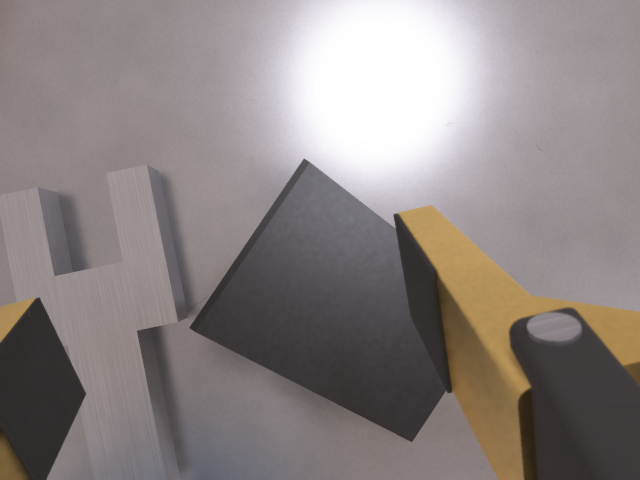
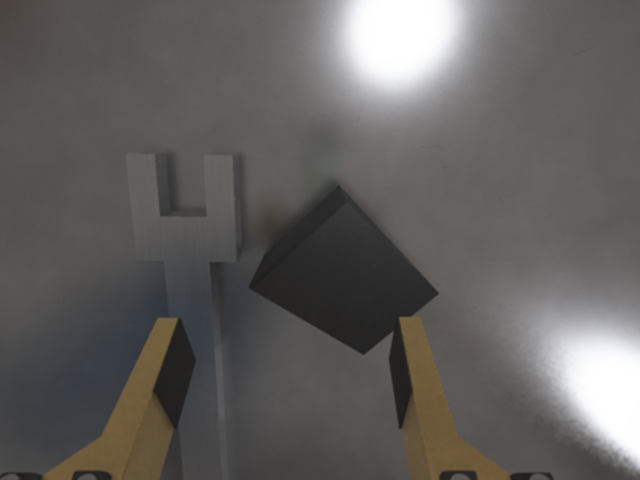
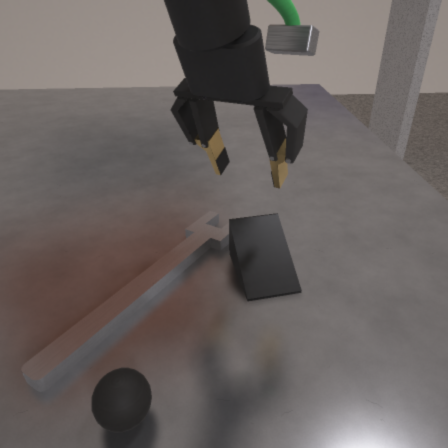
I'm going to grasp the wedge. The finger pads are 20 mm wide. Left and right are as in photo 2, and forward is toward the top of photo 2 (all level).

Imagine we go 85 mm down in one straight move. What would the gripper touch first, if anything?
The wedge
